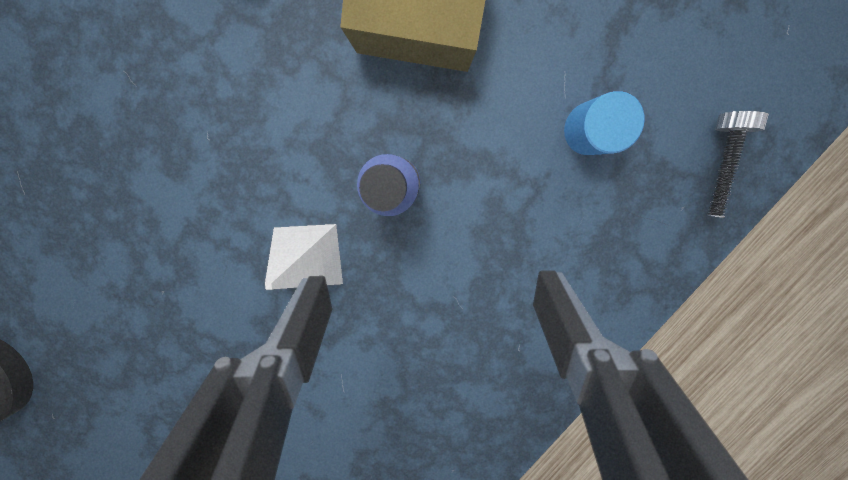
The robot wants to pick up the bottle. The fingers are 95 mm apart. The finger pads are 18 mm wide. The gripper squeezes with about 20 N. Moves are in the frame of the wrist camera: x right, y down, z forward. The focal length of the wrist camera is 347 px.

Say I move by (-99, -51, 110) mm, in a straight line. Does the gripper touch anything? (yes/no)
yes
